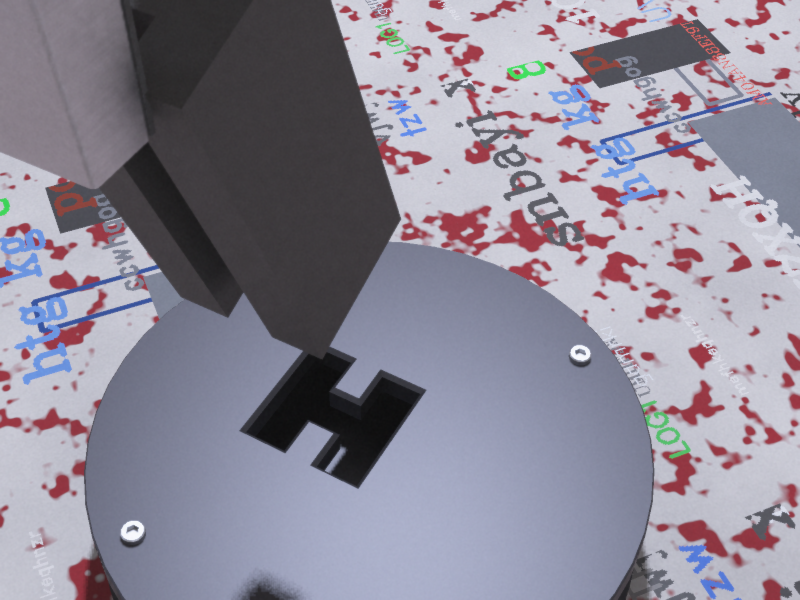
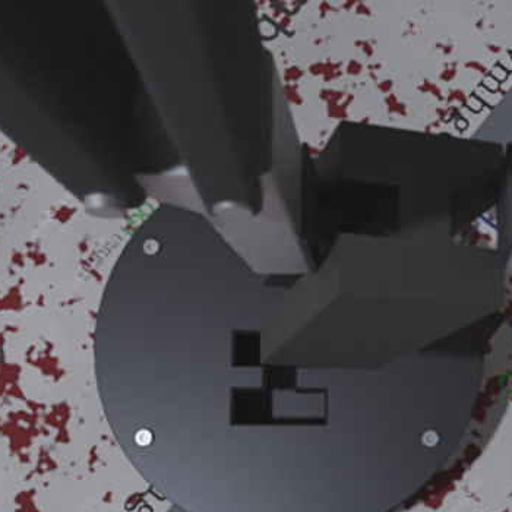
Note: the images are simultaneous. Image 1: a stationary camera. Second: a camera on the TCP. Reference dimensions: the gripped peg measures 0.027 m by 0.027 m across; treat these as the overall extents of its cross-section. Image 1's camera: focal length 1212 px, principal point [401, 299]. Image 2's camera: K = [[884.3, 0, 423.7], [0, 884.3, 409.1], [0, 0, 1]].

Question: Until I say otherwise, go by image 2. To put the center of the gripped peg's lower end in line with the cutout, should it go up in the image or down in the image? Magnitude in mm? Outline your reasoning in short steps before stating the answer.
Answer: Lower end at [320, 308], cutout at [279, 377]
Gap along the axis ≈ 67.0 mm
Pushed straight in, it lands at [342, 359]
Its miss has a component of 18.5 px up in the image
Scale that way ≈ 3.26 px/mm
Offset = 18.5 / 3.26 = 5.7 mm
So: Down, 5.7 mm
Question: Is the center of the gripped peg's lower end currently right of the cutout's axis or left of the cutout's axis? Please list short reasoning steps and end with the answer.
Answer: Lower end at [320, 308], cutout at [279, 377]
Gap along the axis ≈ 67.0 mm
Pushed straight in, it lands at [342, 359]
Its miss has a component of 62.7 px right
Scale that way ≈ 3.31 px/mm
Offset = 62.7 / 3.31 = 18.9 mm
So: Right
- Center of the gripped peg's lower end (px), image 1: [291, 258]
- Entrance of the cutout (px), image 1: [334, 410]
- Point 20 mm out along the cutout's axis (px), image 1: [331, 350]
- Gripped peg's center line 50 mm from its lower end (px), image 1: [197, 78]
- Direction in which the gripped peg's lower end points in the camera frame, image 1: [0.15, 0.42, 0.89]
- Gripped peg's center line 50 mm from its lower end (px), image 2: [387, 249]
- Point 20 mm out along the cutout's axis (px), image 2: [268, 366]
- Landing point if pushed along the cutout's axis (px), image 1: [309, 486]
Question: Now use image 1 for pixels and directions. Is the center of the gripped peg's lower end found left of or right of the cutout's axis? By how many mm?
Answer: Left, 6.1 mm
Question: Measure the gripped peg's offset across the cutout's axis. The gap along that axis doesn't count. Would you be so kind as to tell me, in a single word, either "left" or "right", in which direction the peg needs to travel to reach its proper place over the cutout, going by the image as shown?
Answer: right
